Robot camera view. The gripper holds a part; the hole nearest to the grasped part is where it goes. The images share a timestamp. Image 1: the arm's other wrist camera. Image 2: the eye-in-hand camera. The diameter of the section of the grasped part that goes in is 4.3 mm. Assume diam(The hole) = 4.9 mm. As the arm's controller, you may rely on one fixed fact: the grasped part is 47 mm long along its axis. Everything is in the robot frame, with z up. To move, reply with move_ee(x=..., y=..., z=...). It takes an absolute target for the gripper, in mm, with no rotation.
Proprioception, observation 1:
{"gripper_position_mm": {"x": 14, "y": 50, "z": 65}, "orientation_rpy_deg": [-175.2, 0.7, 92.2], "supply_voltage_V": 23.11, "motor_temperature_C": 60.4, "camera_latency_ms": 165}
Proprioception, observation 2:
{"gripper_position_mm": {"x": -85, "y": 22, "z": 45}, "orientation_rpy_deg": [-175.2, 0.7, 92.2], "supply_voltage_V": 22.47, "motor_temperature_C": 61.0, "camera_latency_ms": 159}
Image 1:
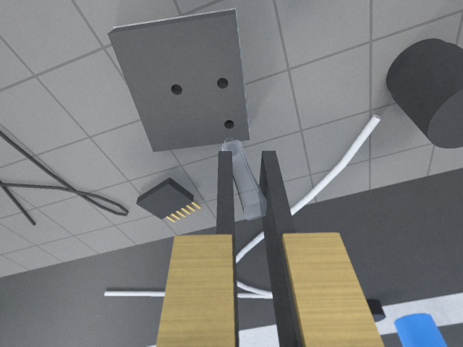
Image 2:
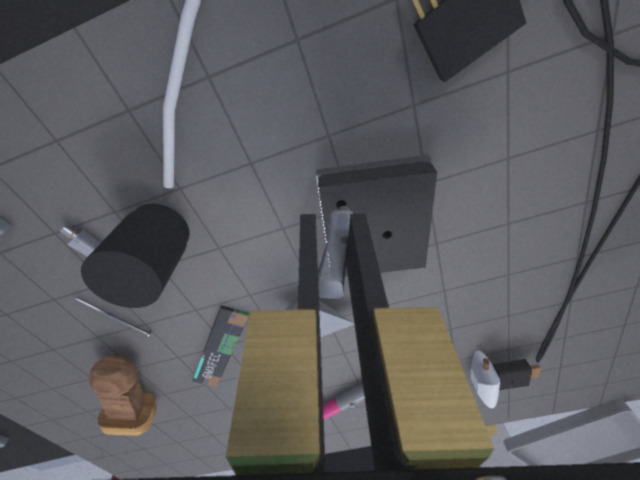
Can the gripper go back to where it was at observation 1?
move_ee(x=14, y=50, z=65)
